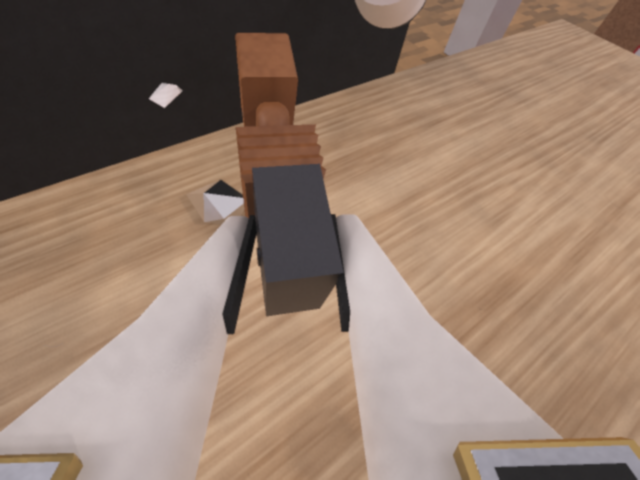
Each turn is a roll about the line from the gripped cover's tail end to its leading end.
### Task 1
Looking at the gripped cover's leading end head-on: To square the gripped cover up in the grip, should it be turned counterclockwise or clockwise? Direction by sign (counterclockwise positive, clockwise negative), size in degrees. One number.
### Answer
-7
